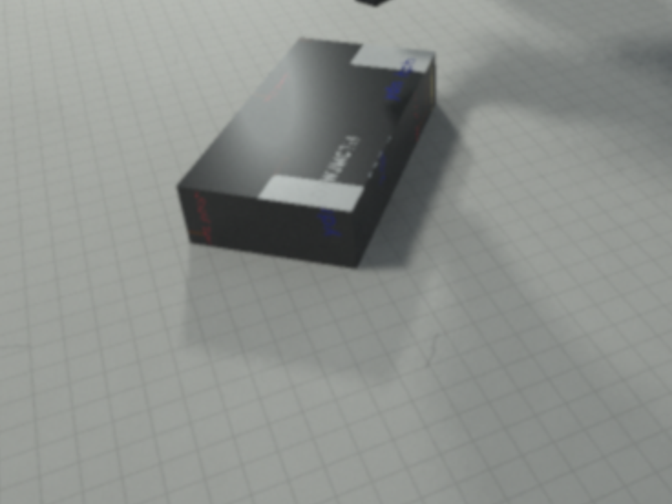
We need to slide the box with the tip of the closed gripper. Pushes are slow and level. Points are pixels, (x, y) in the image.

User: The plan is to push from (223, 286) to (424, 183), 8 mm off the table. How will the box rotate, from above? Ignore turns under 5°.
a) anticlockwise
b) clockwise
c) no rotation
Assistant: a
